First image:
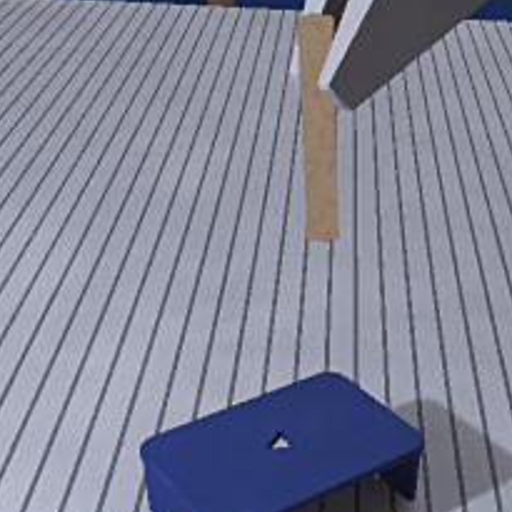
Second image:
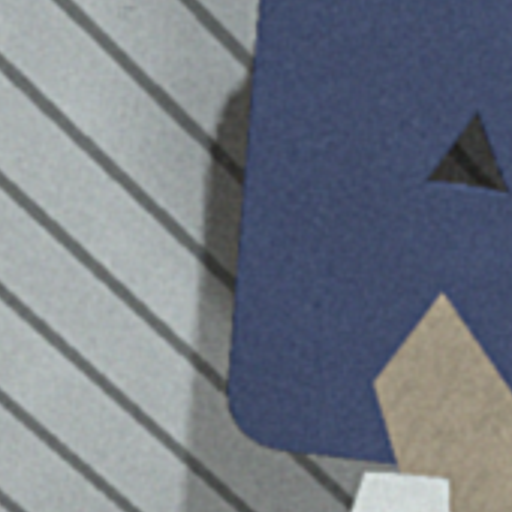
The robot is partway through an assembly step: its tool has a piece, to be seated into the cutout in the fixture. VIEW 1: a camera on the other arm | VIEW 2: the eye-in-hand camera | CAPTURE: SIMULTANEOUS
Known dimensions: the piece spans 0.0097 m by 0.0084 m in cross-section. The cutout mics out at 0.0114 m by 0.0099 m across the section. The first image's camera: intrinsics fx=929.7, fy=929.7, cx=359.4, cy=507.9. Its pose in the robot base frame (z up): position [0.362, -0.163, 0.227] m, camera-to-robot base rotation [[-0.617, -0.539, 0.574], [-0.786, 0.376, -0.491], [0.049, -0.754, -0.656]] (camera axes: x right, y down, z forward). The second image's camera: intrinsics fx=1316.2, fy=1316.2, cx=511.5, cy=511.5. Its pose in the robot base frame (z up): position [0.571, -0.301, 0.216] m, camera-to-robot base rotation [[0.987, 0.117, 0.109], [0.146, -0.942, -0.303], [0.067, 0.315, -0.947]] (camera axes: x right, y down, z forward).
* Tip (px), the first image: (322, 237)
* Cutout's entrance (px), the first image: (282, 441)
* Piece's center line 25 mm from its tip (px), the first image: (319, 153)
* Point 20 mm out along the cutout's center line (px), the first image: (282, 393)
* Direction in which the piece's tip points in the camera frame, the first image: [0.01, 0.80, 0.59]
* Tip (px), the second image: (433, 356)
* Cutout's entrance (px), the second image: (469, 163)
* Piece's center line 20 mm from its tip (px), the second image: (464, 416)
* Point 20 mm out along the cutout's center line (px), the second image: (475, 173)
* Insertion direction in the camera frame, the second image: [-0.07, -0.31, 0.95]
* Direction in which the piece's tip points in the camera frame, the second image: [-0.17, -0.33, 0.93]
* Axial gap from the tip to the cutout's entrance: 7.5 cm
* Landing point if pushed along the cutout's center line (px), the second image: (427, 248)
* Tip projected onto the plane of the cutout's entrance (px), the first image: (317, 435)
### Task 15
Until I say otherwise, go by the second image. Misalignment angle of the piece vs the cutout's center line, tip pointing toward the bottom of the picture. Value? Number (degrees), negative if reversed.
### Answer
-1
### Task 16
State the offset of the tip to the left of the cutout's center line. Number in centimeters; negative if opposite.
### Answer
0.6
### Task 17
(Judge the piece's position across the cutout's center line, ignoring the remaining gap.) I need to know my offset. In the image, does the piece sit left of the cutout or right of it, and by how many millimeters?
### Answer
Left of it, 6 mm
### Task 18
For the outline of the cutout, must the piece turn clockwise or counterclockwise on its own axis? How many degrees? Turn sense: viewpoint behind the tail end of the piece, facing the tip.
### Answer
0 deg
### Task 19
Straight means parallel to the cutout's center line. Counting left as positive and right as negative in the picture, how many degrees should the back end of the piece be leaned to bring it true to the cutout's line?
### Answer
6°
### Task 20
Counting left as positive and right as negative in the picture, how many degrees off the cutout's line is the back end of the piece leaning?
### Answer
-6°
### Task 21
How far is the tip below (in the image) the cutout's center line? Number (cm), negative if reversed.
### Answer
1.2
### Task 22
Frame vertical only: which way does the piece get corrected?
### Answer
Toward the top
